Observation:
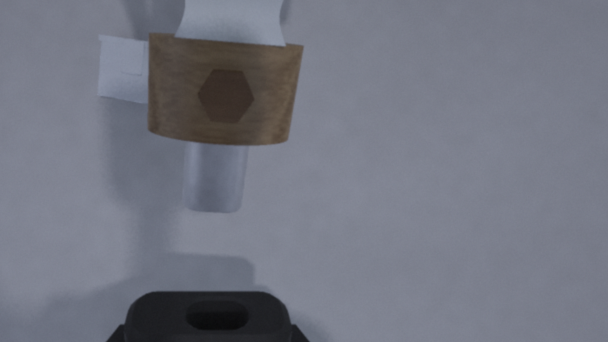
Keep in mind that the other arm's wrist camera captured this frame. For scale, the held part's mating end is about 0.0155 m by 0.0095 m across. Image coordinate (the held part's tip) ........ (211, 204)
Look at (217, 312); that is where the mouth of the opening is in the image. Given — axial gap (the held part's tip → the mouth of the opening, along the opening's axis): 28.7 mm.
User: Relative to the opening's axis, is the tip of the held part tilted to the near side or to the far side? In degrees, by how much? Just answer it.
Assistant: Near side, 1.4°

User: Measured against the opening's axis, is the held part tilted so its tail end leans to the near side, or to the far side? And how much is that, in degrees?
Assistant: Far side, 1.4°

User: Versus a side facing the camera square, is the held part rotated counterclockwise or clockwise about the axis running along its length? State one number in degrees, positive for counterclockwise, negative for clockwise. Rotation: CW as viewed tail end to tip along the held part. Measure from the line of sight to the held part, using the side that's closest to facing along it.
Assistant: 4.6

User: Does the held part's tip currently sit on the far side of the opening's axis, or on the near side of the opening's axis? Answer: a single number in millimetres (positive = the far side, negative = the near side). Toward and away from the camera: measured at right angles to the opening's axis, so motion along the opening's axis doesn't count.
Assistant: 8.3

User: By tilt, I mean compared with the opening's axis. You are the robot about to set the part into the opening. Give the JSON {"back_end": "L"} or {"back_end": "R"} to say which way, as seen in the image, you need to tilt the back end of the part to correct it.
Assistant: {"back_end": "L"}
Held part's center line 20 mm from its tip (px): (218, 128)
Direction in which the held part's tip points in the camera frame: [-0.08, 0.90, 0.43]
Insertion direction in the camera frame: [0.00, 0.89, 0.45]
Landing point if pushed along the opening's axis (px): (211, 292)
